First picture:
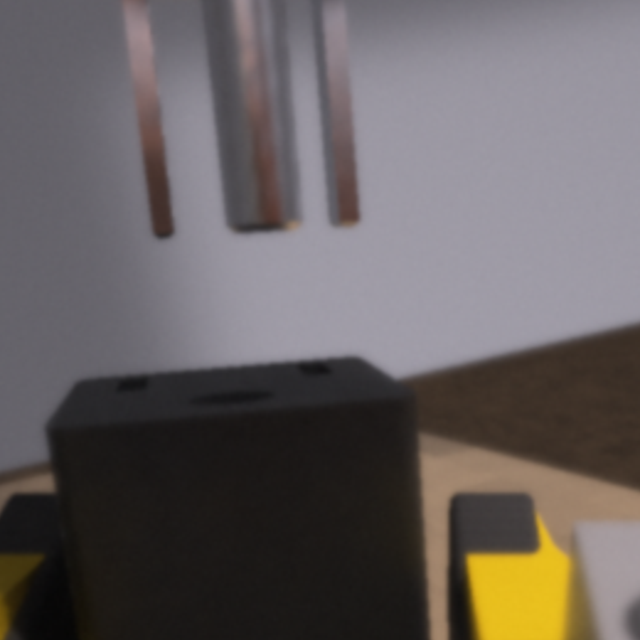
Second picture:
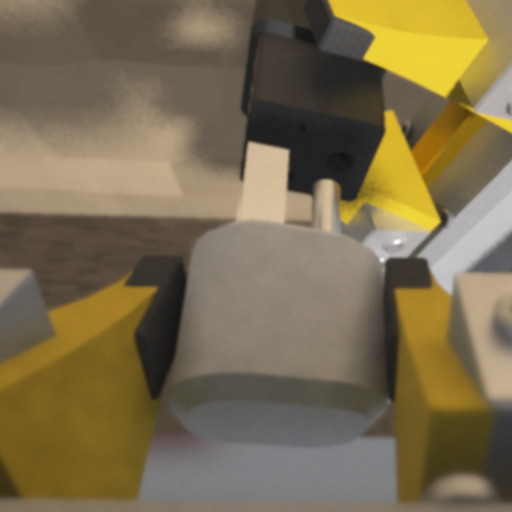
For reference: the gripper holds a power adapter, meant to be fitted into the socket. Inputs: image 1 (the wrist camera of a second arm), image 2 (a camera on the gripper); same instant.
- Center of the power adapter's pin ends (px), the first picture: [260, 232]
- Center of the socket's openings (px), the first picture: [227, 385]
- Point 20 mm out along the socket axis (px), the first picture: [190, 54]
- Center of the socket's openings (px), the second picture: [309, 156]
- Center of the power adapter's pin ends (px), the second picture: [292, 180]
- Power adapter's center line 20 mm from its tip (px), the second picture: [286, 281]
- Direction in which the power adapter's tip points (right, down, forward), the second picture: [-0.01, -0.87, 0.49]
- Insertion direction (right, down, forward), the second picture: [-0.01, -0.87, 0.49]
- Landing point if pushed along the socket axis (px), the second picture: [294, 139]
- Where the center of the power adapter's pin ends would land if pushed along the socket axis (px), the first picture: [274, 375]
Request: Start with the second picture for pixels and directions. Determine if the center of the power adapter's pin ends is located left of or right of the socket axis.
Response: Left
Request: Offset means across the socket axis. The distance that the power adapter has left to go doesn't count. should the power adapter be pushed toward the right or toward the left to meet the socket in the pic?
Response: toward the right
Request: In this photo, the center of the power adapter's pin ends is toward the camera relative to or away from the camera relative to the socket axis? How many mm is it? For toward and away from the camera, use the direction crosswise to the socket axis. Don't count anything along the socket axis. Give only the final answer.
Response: 3.8 mm toward
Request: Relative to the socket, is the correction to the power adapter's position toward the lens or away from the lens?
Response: Away from the lens
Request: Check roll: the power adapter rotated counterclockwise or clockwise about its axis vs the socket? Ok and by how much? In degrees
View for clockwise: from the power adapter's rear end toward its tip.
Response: 0.7° clockwise
